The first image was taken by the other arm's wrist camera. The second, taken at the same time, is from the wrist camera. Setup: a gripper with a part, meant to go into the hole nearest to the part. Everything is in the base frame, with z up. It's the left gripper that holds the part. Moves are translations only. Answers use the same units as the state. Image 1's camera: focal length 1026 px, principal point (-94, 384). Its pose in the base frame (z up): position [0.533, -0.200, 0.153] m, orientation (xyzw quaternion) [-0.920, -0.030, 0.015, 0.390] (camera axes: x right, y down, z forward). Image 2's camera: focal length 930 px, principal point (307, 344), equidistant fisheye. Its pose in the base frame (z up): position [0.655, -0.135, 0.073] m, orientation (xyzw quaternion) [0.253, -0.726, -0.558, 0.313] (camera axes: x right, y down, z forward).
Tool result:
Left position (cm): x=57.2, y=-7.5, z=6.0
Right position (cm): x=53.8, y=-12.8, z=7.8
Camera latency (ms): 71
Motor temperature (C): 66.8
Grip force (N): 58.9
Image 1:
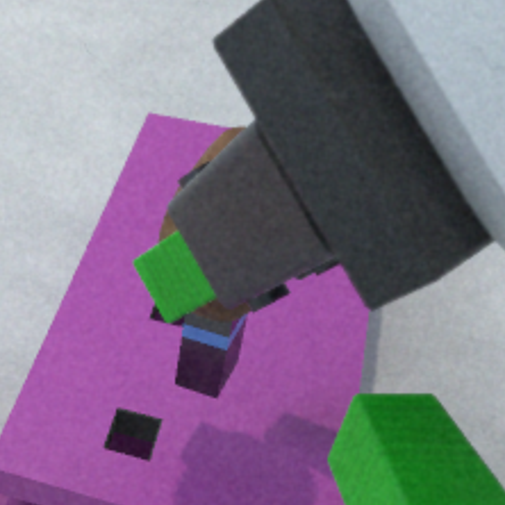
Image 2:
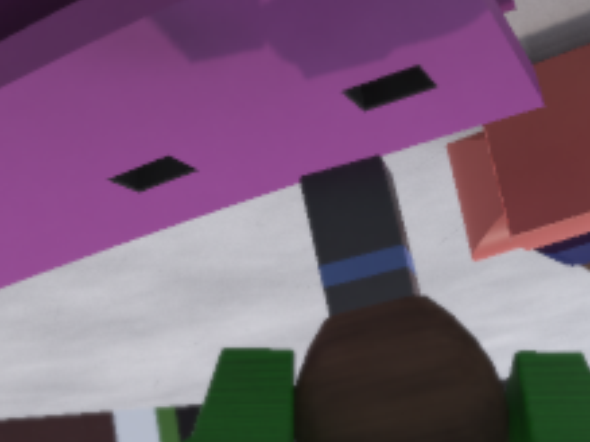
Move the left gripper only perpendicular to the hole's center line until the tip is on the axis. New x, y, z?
x=56.2, y=-7.7, z=6.0

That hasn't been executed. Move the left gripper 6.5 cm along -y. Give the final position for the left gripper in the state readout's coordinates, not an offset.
x=57.2, y=-14.0, z=6.0
